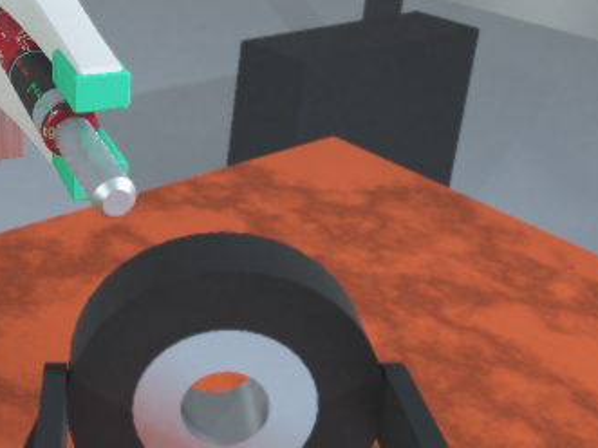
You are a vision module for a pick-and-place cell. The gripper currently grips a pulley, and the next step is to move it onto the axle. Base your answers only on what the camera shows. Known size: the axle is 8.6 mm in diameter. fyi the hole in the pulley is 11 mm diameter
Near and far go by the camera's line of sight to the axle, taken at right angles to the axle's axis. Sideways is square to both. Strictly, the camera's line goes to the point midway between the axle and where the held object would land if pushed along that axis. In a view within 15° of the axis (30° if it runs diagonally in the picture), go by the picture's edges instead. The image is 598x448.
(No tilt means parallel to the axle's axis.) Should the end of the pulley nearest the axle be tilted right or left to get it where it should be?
left
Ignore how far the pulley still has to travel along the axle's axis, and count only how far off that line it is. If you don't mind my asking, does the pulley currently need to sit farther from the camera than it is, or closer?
farther
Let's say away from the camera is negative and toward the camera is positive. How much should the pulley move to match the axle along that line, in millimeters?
-4 mm
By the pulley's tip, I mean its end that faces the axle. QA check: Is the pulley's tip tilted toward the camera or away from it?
The tip is tilted 10.4° away from the camera.
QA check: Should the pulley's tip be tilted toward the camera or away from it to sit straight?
The tip should be tilted 10.4° toward the camera.
